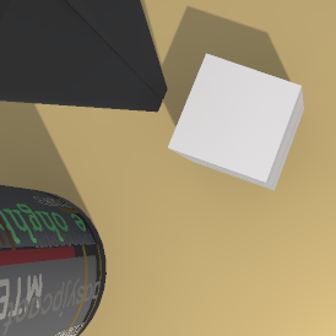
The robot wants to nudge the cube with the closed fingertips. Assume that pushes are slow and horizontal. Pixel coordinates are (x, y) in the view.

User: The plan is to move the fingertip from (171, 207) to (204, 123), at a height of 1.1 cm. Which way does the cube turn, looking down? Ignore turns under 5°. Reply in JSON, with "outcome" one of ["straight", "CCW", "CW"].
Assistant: {"outcome": "CW"}
